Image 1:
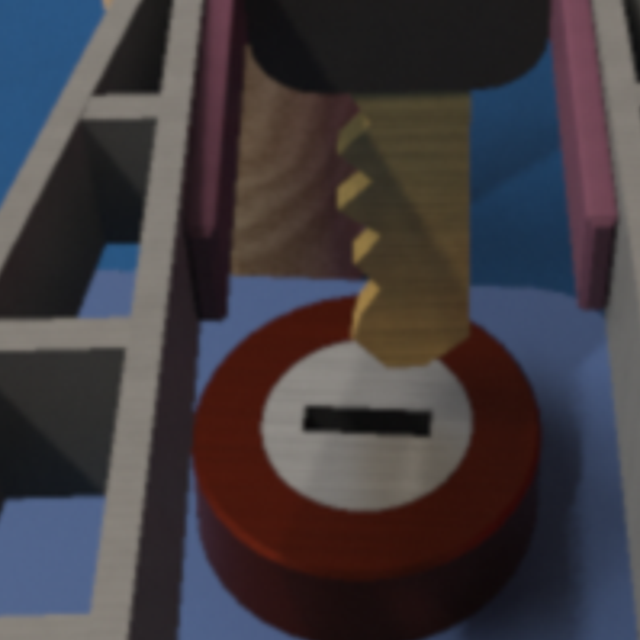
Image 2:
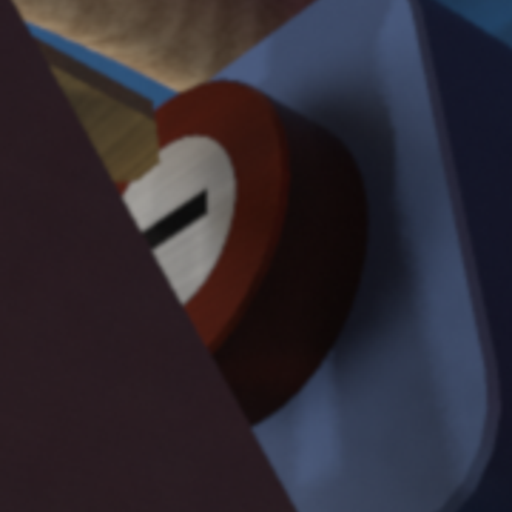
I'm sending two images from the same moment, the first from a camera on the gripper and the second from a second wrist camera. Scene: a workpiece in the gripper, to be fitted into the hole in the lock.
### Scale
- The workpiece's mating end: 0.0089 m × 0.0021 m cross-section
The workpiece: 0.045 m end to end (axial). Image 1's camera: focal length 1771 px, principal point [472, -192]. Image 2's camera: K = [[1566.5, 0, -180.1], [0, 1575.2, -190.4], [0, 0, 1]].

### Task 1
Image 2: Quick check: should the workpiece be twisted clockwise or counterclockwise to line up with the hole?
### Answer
clockwise
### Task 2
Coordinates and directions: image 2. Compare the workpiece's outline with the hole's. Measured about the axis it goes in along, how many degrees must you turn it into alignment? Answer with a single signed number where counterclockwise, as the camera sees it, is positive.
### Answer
-5 degrees
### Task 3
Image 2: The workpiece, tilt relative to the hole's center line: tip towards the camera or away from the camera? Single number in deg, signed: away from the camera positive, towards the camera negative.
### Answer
0
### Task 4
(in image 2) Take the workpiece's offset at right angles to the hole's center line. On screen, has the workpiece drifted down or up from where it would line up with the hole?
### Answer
Up
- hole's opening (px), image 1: [367, 421]
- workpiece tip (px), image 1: [405, 356]
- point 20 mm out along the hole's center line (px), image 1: [364, 214]
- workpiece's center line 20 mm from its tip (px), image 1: [401, 146]
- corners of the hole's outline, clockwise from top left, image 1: [304, 405], [432, 410], [430, 437], [301, 432]
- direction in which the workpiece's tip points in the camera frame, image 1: [-0.01, 0.85, 0.53]
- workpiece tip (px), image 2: [147, 161]
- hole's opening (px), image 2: [166, 228]
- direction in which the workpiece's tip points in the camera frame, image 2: [0.84, 0.47, 0.25]
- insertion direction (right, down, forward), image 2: [0.83, 0.49, 0.25]
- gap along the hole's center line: 3.9 mm
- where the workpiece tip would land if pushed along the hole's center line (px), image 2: [187, 184]
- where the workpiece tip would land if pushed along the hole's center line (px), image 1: [405, 393]
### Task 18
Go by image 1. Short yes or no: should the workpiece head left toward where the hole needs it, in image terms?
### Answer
Yes
